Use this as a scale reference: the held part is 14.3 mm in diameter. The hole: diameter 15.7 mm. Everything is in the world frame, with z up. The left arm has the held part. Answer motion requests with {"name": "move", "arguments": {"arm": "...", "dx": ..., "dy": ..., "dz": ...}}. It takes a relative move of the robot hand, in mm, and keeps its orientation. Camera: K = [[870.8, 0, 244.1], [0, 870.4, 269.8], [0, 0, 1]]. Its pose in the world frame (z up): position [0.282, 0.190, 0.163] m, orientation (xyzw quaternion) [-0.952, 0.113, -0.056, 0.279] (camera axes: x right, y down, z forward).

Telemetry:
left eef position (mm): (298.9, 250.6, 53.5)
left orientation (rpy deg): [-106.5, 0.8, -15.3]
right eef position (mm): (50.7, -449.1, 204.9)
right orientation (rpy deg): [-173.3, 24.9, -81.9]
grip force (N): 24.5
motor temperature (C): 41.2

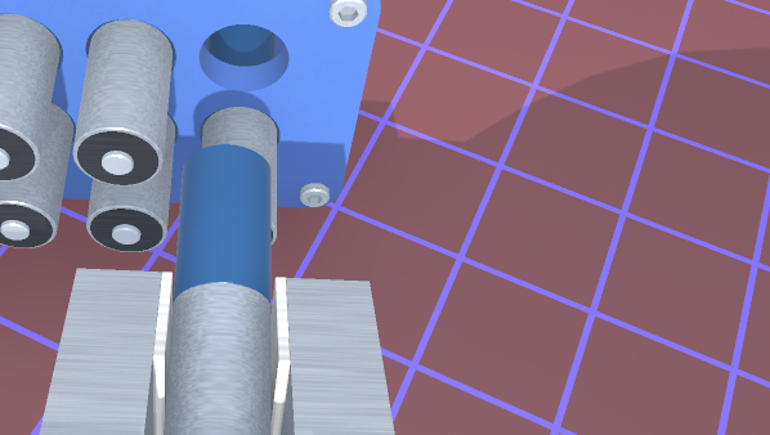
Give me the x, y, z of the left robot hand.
(298.9, 250.6, 53.5)

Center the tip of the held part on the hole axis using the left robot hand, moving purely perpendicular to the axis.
{"name": "move", "arguments": {"arm": "left", "dx": 2.2, "dy": -0.6, "dz": 1.9}}
